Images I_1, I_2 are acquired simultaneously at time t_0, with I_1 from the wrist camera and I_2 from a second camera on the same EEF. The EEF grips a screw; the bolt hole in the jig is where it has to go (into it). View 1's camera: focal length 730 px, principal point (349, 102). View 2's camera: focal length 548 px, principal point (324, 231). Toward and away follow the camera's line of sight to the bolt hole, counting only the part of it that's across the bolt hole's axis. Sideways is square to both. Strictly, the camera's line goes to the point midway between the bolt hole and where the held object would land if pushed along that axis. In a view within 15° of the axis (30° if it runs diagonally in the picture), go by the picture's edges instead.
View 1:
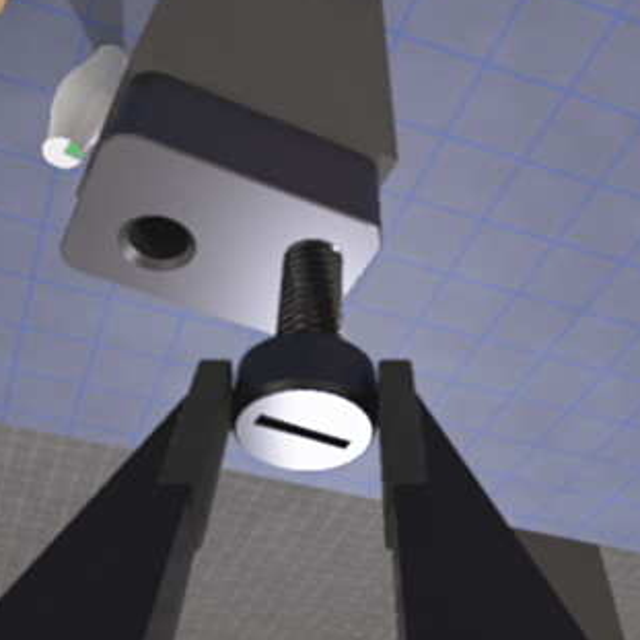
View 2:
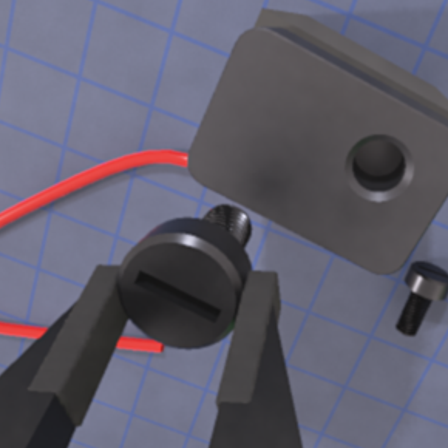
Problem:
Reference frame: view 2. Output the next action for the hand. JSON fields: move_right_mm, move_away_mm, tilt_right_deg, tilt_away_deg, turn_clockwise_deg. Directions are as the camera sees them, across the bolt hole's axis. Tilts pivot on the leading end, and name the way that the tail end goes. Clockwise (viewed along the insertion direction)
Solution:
{"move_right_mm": 28.6, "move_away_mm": -23.0, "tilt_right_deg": 0, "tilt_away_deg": 0, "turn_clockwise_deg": 0}
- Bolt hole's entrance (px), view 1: (157, 243)
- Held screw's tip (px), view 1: (313, 258)
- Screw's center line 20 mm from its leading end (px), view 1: (308, 345)
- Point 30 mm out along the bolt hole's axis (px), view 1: (122, 360)
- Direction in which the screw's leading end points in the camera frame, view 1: [0.00, -0.56, 0.83]
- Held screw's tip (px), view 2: (228, 226)
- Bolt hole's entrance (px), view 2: (379, 168)
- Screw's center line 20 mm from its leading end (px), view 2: (203, 260)
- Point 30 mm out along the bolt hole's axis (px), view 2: (380, 205)
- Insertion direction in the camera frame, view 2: [0.09, -0.35, 0.93]
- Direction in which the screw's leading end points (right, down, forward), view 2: [0.08, -0.35, 0.93]
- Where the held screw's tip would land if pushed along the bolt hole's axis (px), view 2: (242, 206)
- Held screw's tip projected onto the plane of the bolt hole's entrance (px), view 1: (316, 204)
